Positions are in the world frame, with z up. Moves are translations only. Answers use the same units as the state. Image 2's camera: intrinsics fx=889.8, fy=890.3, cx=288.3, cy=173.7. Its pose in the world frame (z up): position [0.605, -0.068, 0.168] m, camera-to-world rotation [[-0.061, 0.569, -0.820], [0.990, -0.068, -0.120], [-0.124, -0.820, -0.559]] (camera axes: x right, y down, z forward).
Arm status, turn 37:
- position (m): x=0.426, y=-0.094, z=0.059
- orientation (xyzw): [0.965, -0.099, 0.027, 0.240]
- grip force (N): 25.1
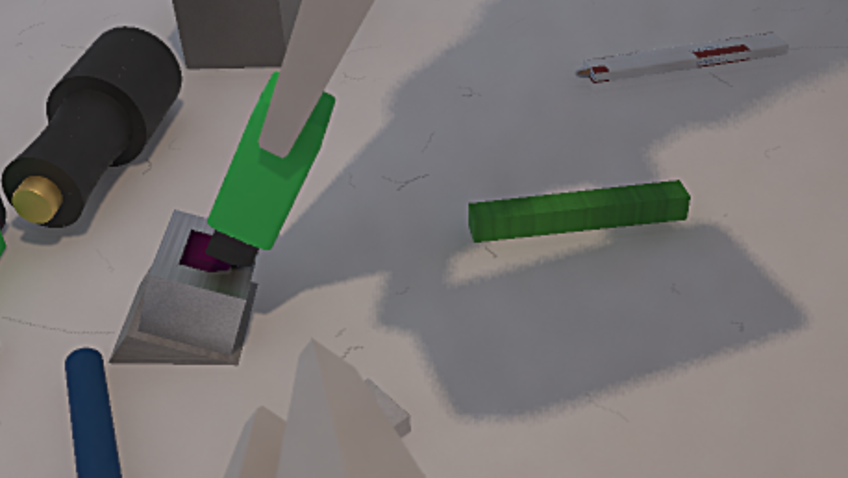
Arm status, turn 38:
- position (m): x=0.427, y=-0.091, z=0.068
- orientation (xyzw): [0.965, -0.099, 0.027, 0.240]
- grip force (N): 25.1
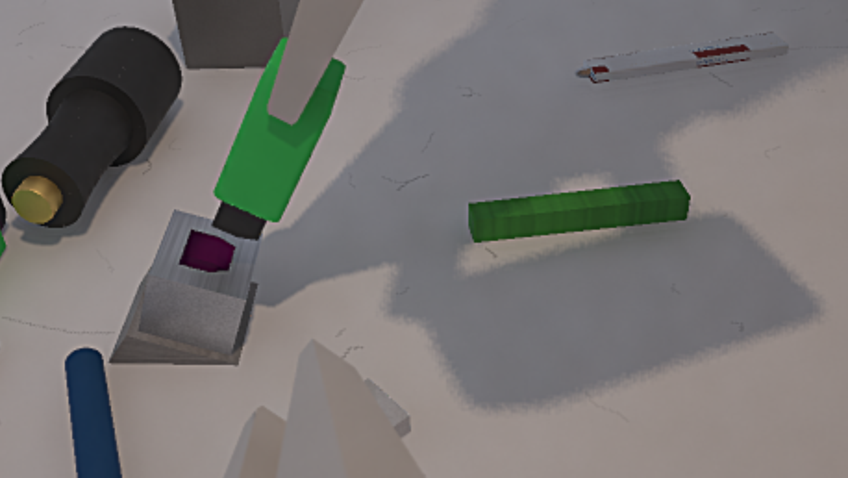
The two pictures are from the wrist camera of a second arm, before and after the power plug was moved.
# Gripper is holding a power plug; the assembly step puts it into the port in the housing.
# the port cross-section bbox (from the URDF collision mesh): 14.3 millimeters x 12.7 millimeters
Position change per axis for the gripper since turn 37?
x=0.001, y=0.003, z=0.009
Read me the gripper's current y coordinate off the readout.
-0.091 m
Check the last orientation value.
[0.965, -0.099, 0.027, 0.240]
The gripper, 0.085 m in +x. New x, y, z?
x=0.512, y=-0.091, z=0.068
